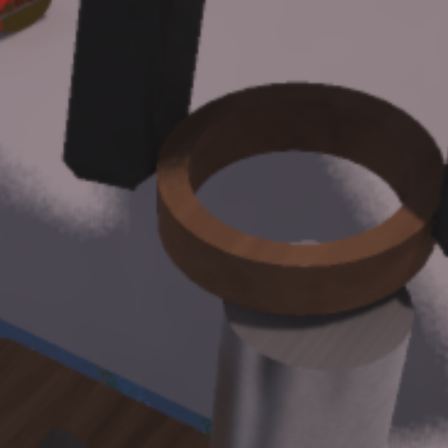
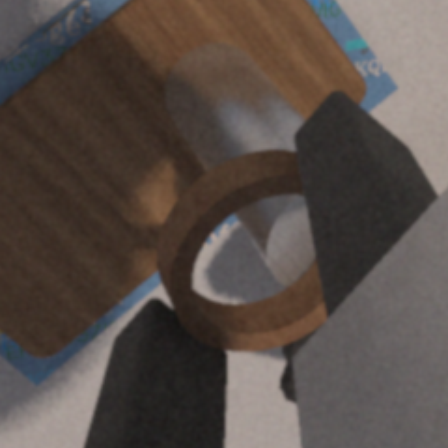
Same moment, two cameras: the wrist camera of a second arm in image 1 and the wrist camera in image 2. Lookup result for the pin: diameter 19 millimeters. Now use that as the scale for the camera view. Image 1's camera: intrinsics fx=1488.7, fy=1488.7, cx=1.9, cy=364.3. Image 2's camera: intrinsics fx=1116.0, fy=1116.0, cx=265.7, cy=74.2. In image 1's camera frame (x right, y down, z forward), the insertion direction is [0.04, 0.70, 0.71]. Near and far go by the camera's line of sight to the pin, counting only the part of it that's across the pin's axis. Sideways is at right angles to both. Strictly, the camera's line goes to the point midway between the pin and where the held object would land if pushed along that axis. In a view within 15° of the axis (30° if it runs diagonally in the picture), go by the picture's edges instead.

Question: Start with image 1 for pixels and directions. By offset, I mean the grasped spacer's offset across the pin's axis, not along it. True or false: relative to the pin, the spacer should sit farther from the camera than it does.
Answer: False
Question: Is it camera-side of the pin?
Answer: No.
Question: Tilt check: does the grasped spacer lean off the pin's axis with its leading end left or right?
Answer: right
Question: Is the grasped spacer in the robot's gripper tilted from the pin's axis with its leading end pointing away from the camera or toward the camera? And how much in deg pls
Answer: 2° away
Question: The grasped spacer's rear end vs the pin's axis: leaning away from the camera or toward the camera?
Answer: toward
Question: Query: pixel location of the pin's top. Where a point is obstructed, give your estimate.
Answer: (317, 303)
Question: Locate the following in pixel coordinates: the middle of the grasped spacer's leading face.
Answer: (295, 219)
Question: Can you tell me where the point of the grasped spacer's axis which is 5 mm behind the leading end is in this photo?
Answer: (298, 183)
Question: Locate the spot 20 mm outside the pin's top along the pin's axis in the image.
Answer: (341, 143)
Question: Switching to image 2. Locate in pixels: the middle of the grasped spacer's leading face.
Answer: (255, 238)
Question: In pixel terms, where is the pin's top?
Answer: (327, 239)
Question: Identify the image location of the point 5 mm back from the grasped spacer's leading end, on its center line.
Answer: (267, 258)
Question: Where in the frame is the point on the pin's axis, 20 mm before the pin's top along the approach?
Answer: (385, 316)
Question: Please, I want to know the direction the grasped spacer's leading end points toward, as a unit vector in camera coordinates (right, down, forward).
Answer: [-0.35, -0.43, 0.83]
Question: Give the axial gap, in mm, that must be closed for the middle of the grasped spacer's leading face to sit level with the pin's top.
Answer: 1 mm
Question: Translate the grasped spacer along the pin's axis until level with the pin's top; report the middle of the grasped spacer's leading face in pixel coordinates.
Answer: (253, 234)
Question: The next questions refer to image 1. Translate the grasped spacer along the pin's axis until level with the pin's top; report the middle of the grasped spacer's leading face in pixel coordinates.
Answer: (294, 226)
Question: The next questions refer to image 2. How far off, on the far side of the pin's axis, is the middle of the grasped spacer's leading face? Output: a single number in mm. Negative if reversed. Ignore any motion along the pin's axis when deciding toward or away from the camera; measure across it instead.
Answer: -9
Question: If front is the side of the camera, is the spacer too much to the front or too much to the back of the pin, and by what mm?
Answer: Too much to the front, 9 mm.
